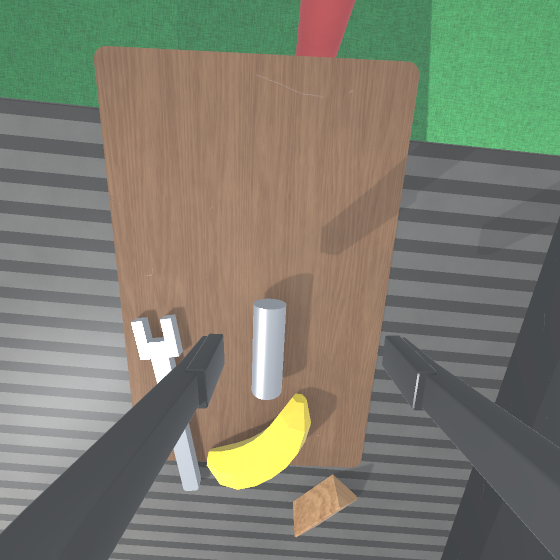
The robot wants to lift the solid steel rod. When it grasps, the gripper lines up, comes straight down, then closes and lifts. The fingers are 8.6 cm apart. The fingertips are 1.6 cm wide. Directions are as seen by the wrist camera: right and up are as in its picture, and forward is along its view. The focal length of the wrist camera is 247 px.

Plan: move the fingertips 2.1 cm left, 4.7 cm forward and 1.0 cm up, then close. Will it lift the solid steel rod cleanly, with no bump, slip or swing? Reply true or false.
true

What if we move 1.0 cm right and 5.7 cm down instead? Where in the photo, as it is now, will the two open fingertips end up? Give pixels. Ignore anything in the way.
(242, 454) and (401, 456)

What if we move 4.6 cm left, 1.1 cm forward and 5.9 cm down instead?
(149, 445) and (296, 447)
